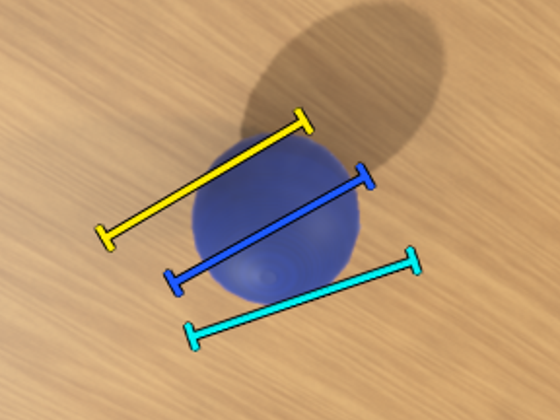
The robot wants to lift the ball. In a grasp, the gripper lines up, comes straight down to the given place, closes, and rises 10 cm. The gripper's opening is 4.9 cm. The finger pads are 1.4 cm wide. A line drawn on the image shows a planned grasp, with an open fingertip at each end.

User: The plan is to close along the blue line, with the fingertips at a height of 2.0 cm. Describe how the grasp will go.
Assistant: It's held firmly, and lifts cleanly.
